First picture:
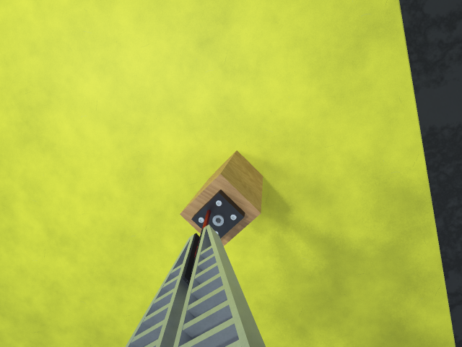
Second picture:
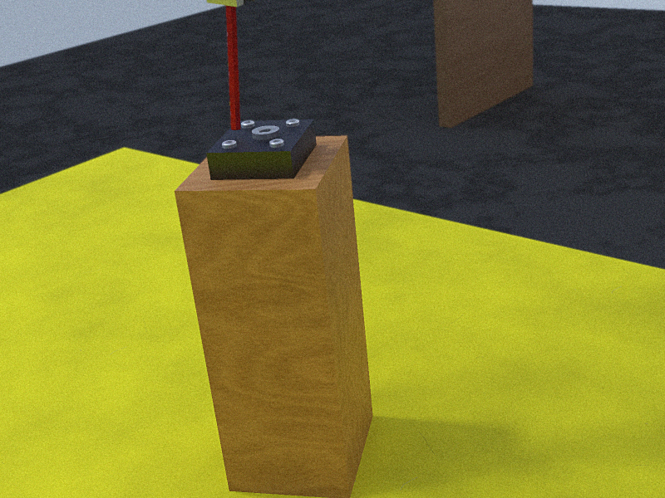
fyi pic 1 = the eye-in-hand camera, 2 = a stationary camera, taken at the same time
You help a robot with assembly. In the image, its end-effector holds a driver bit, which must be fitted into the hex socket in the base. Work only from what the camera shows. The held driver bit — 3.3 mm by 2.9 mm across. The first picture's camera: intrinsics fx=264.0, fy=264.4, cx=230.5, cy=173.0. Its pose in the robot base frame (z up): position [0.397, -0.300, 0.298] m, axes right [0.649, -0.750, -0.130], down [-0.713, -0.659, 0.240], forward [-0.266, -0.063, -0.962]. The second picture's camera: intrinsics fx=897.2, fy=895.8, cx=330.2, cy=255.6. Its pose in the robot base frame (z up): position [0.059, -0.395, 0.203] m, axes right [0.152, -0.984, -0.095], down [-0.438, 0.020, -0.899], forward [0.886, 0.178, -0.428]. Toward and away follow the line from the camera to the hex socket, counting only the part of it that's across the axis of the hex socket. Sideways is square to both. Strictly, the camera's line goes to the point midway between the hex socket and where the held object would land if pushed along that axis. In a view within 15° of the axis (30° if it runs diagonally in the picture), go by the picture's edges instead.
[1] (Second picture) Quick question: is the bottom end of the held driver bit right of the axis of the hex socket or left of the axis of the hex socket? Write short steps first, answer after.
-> Tip at [235, 129], hex socket at [265, 129]
Gap along the axis ≈ 0.3 mm
Pushed straight in, it lands at [235, 130]
Its miss has a component of 29.3 px left
Scale that way ≈ 3.27 px/mm
Offset = 29.3 / 3.27 = 9.0 mm
So: left
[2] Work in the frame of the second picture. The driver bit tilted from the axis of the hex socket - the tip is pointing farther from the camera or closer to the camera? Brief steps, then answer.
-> Tip at [235, 129]
30 mm back along its center line: [231, 29]
If it were straight, that would be at [221, 31]
The difference has a component of 1.0 px farther from the camera
At about 0.65 px/mm, that's 1.0 / 0.65 = 1.5 mm
Its back end leans asin(1.5 / 30) = 3° that way, so its tip points closer to the camera
So: closer
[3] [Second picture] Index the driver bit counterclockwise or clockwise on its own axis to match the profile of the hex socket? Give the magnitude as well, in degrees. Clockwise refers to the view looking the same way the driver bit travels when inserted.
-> Unclear from this view: somewhere between 9° clockwise and 34° counterclockwise. A closer look or another angle would help.
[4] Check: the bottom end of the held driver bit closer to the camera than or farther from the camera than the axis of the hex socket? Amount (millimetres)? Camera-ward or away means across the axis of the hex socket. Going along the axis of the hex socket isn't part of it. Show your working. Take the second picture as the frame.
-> The second picture: tip at [235, 129], hex socket at [265, 129]
The first picture: tip at [208, 211], hex socket at [218, 220]
Let g be the gap along the axis, d the offset away from the second picture's camera, and s the offset to the right in the second picture
s ≈ -8.9 mm
In the second picture it looks 1.3 mm out along the axis: 0.96 g + 0.29 d = 1.3
In the first picture it looks -3.4 mm out along the axis: 0.44 g - 0.9 d + 0.05 s = -3.4
Solving: g = 0.3 mm, d = 3.4 mm
So: 3.4 mm farther
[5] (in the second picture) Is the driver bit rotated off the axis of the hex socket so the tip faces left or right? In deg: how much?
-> 6° left
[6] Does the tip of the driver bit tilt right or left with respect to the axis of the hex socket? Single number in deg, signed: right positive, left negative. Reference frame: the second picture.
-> -6
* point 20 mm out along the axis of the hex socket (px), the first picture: [212, 233]
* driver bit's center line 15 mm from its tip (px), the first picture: [206, 220]
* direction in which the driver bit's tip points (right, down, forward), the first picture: [0.02, -0.24, 0.97]
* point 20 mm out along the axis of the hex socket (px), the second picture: [256, 65]
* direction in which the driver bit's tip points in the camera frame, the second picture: [0.00, 0.93, 0.37]
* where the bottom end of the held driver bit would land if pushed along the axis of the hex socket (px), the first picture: [209, 211]
